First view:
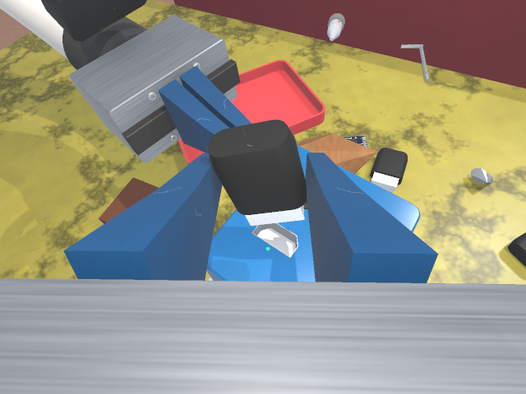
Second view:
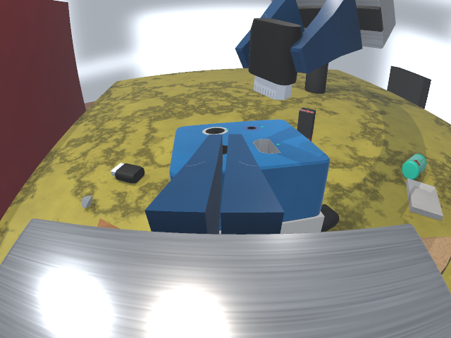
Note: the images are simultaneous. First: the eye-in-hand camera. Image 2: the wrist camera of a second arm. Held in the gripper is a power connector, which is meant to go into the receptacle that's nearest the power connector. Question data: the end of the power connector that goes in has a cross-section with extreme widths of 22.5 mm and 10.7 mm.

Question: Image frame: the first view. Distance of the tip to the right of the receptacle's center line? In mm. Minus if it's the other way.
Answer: -0.2
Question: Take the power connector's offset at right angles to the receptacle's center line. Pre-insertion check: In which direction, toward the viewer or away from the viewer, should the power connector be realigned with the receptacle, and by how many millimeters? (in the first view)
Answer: Away from the viewer, 2.9 mm
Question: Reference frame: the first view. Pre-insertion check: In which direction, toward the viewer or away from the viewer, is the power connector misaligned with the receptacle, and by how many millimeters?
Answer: Toward the viewer, 2.9 mm
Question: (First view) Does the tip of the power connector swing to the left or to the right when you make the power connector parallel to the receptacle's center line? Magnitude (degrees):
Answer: Left, 14°
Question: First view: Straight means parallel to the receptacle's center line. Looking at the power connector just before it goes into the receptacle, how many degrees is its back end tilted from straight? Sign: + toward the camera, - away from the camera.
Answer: -8°
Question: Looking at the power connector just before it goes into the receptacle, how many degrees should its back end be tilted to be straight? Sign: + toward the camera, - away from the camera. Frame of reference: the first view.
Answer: +8°
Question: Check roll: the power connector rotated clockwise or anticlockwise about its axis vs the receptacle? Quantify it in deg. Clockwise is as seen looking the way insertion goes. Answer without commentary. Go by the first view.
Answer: Anticlockwise, 34°
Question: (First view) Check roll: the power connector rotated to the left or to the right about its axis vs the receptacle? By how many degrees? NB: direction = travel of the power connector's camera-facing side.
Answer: Right, 34°
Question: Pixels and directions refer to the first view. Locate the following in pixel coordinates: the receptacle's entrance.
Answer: (277, 236)
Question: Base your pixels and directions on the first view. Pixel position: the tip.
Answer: (277, 212)
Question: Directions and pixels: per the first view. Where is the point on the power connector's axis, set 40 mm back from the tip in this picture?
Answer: (249, 143)
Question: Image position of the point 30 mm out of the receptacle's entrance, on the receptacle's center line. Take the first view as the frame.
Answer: (277, 209)
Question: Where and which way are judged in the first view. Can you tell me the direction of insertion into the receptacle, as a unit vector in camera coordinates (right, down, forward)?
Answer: [0.03, 0.49, 0.87]
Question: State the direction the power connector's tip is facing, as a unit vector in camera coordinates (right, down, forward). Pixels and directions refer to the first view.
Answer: [0.26, 0.60, 0.76]
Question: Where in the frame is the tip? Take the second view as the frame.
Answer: (269, 92)
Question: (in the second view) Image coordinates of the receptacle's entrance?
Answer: (265, 145)
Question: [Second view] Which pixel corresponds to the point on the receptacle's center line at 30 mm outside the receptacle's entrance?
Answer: (266, 98)
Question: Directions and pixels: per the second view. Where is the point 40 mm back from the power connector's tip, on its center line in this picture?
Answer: (276, 25)
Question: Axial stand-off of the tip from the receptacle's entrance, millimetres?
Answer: 33.0 mm
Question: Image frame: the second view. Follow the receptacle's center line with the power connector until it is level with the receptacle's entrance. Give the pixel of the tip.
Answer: (268, 144)
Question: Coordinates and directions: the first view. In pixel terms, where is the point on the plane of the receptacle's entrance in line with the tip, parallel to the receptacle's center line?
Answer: (276, 241)
